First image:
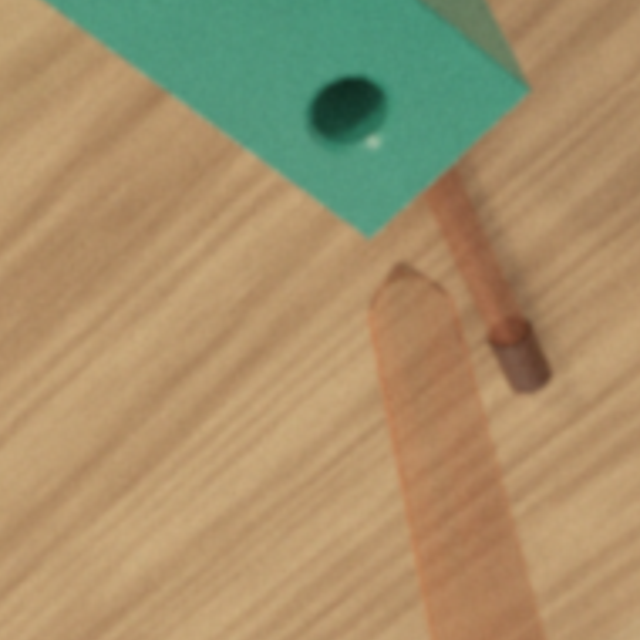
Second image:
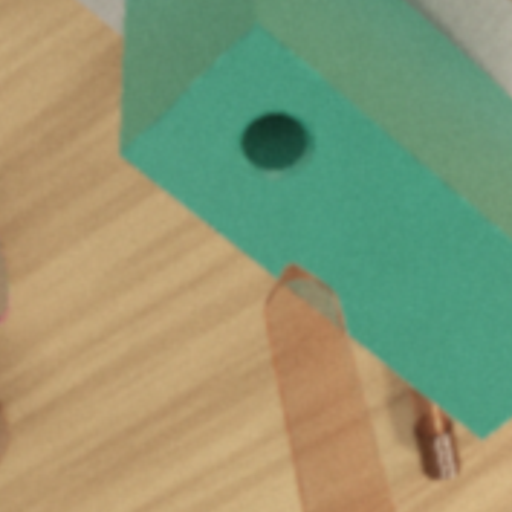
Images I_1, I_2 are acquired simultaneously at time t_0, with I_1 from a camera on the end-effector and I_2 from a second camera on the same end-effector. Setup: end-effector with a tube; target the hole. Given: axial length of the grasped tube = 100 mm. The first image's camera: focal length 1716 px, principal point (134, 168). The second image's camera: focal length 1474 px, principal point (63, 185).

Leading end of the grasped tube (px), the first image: (401, 269)
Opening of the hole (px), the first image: (351, 115)
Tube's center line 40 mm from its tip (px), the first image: (471, 570)
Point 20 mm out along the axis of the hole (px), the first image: (382, 215)
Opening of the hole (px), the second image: (274, 145)
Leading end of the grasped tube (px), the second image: (292, 271)
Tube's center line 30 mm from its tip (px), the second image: (334, 452)
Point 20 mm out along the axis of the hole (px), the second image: (287, 228)
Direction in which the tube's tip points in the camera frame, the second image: [0.00, -0.52, 0.86]
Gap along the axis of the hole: 29.2 mm
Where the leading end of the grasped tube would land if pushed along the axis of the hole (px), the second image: (273, 144)
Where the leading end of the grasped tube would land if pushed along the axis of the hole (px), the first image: (352, 116)

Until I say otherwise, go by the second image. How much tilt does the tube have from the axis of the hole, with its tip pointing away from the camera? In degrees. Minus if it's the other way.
-1

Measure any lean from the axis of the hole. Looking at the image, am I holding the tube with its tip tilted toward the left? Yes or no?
Yes
